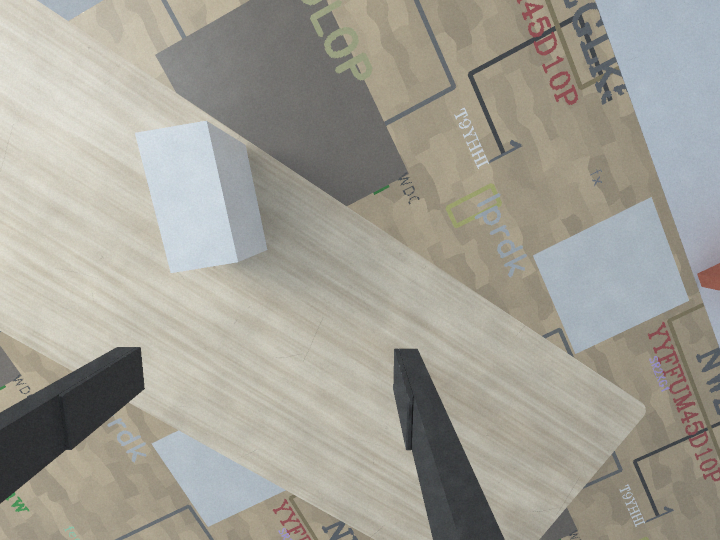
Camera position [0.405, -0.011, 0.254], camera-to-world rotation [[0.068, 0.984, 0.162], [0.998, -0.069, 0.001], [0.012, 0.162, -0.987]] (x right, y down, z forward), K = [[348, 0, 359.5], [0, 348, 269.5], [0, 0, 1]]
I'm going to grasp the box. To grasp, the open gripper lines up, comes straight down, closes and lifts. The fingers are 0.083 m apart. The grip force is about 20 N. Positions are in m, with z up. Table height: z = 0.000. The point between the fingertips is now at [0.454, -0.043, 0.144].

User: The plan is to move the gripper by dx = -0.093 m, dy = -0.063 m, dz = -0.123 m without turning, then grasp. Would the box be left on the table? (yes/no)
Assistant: no
